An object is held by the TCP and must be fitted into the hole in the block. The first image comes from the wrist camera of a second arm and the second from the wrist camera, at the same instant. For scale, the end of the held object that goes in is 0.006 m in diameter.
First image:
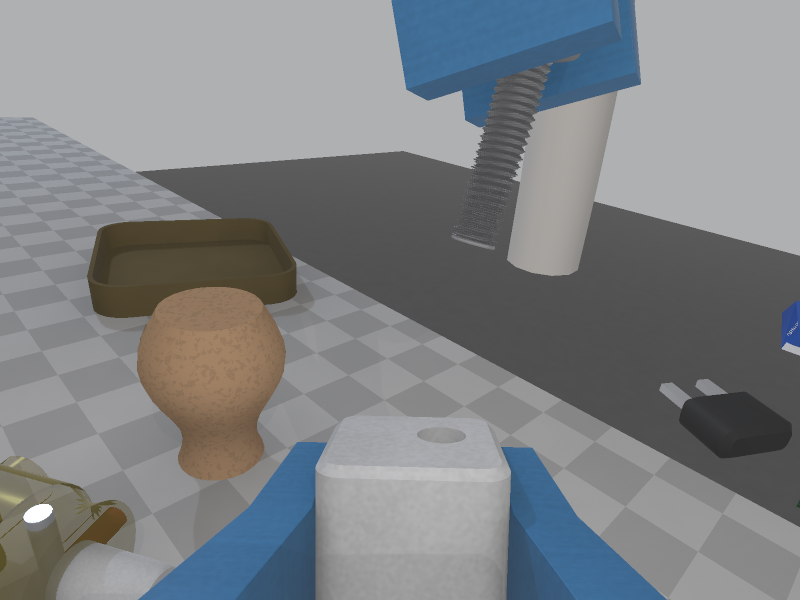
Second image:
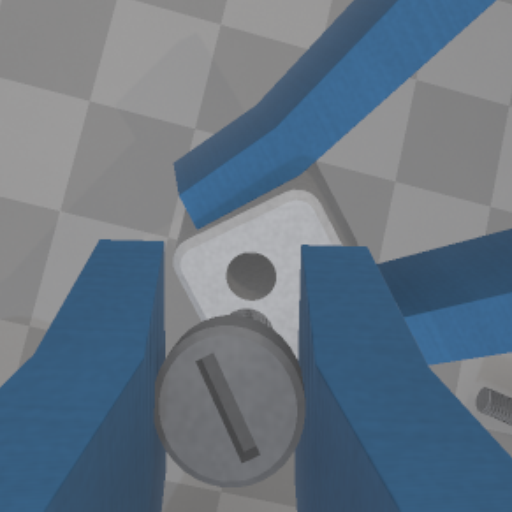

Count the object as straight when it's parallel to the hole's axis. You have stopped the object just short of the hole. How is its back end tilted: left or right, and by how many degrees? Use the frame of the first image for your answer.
Right, 15°
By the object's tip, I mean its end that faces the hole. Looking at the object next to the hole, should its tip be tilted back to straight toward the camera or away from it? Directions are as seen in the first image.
Its tip should be tilted back toward the camera.
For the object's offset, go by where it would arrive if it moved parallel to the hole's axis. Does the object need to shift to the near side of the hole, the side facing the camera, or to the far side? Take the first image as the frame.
far
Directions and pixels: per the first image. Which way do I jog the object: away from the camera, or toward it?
away
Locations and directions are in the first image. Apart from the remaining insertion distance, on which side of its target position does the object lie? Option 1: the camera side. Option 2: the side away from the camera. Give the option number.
1
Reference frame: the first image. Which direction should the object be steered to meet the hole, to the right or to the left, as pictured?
It should be steered to the left.
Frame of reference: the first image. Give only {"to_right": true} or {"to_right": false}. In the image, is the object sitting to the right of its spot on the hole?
{"to_right": true}
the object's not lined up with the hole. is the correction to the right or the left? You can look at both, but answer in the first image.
to the left
